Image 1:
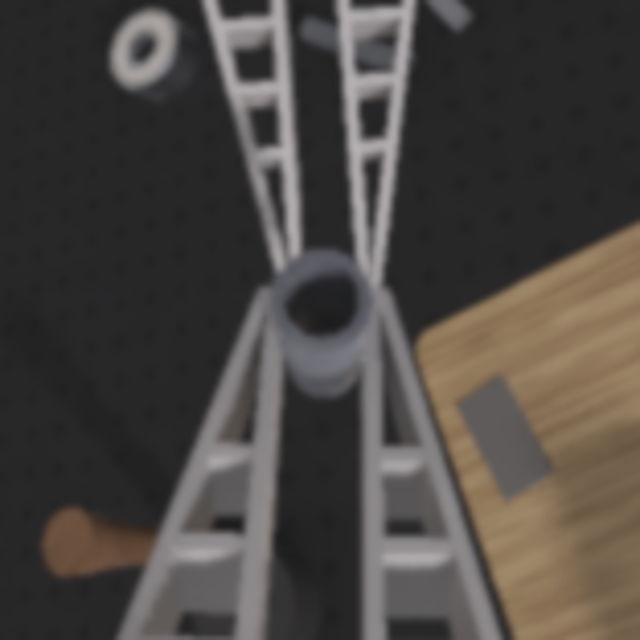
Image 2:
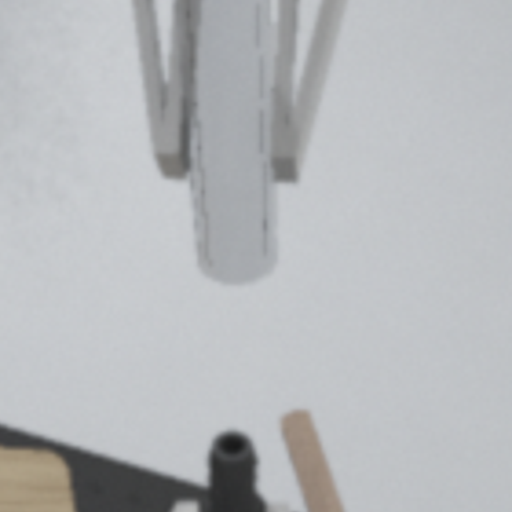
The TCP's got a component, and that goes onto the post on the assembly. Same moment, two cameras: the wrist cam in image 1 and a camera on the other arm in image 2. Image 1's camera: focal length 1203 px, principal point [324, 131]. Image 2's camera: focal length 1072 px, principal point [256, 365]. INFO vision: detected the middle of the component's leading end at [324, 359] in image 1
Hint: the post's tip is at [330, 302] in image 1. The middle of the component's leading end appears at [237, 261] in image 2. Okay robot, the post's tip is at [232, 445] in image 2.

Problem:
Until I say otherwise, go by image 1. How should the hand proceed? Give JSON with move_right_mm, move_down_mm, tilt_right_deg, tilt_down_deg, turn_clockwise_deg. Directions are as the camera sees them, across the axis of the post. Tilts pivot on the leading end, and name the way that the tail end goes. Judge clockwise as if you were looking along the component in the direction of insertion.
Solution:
{"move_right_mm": 0.0, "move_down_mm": -12.0, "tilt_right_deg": -2, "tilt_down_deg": 1, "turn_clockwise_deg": 0}
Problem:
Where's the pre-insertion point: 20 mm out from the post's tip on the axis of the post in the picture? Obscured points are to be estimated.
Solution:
[325, 284]
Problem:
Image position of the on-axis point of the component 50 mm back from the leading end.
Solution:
[321, 304]
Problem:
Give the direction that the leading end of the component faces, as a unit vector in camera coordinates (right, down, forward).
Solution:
[0.01, 0.30, 0.95]
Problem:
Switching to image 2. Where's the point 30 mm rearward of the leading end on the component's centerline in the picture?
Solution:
[225, 60]
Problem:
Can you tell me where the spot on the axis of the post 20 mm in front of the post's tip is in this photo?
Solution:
[230, 341]
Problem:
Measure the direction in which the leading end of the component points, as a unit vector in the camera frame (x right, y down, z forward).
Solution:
[0.03, 0.72, 0.69]
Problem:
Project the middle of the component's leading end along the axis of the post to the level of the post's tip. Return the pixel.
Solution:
[238, 387]
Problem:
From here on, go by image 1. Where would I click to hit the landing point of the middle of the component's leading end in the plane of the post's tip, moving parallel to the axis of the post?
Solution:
[330, 373]
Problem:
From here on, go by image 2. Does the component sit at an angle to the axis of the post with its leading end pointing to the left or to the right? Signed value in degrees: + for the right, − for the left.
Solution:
2
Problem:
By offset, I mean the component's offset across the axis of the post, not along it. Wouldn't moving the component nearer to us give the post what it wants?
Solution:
Yes
